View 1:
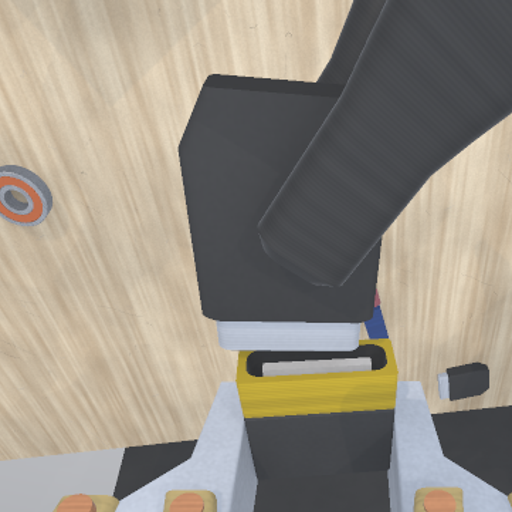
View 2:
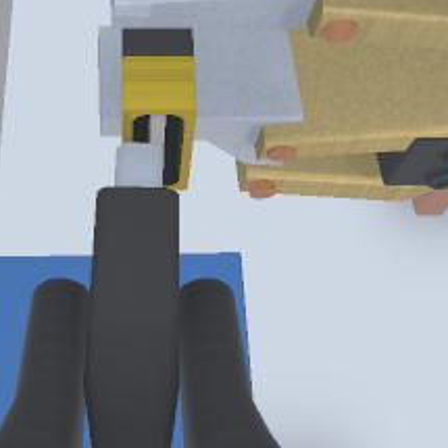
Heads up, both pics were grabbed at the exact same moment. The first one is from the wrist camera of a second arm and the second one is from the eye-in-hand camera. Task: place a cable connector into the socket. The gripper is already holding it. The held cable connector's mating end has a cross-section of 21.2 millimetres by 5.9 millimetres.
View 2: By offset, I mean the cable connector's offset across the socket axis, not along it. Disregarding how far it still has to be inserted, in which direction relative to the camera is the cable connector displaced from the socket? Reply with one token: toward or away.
away
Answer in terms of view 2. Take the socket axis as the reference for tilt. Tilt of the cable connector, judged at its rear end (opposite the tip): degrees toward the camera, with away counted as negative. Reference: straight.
4°
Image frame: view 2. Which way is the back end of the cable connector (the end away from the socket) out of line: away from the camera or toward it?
Toward it
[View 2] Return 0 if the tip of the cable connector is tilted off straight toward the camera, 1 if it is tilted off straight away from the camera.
1
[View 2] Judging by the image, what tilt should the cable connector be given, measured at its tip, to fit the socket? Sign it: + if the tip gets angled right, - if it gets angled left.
-2°
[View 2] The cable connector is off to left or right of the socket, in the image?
Left
